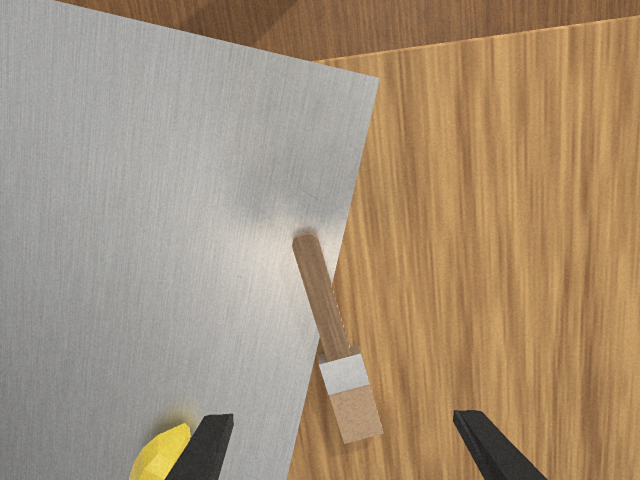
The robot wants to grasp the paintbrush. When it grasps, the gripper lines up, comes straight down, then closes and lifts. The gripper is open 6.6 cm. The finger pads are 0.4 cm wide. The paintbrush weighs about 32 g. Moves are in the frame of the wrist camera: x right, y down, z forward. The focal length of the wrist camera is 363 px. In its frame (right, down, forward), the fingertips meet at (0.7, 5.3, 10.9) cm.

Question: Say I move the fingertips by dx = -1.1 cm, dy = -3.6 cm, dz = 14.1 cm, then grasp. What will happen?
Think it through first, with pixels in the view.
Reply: Open fingertips: (265, 265) and (361, 264)
Their height above the table: 0.6 cm
Way in: clear.
The fingers overlap it by 0.6 cm from their tips.
Width at the pads: 1.8 cm
Once gripped, the pads press on it about 15° from head-on.
Weight: about 32 g
Center of mass: (338, 351), 6.9 cm horizontally from the middle of where it's gripped
The pads can hold that.
Answer: It's held firmly, and lifts cleanly.

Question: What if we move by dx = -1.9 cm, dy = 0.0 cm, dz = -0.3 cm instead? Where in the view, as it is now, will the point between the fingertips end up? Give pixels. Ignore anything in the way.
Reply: (280, 421)

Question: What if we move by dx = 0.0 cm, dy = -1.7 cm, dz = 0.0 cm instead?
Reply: (345, 361)
